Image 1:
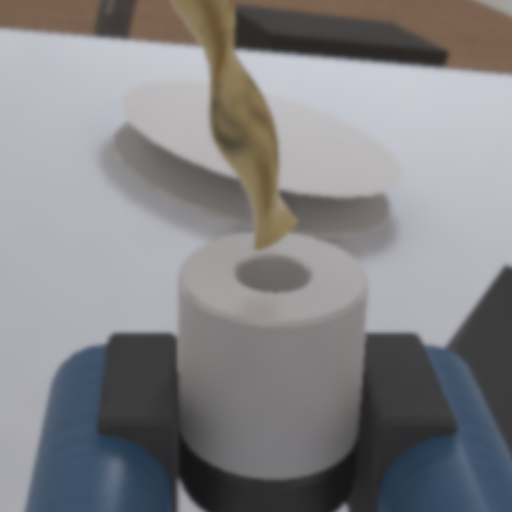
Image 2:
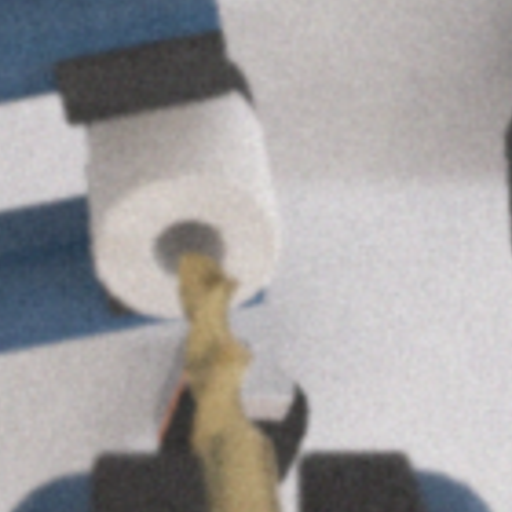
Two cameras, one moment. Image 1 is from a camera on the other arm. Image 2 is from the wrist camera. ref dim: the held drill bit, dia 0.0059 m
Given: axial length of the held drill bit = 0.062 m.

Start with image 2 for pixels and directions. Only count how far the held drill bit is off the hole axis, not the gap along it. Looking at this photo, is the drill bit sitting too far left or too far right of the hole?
It's sitting too far right.
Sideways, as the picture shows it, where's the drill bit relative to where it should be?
Too far right
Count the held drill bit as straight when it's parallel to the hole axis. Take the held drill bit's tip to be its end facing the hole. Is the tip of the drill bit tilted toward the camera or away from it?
away
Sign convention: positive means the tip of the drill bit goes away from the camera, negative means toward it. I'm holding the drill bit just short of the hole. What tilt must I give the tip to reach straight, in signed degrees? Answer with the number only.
-17
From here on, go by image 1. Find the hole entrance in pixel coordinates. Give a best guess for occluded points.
(272, 272)
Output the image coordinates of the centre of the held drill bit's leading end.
(275, 234)
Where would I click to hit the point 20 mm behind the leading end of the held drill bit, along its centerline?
(215, 38)
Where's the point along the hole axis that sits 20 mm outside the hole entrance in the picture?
(280, 70)
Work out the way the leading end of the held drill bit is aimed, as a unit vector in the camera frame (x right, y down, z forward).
[0.30, 0.89, 0.35]
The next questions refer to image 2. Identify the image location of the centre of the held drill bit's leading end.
(207, 273)
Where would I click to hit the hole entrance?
(188, 250)
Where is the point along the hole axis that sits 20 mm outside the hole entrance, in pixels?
(209, 402)
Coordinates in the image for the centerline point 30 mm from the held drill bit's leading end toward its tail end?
(229, 431)
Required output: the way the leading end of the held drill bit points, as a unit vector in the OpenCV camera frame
[0.00, -0.31, 0.95]
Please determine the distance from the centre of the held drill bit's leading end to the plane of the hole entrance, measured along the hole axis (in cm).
0.33 cm
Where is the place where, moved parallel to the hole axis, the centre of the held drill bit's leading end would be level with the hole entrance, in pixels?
(204, 250)
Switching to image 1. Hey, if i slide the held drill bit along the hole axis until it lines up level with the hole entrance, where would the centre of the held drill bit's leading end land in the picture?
(274, 265)
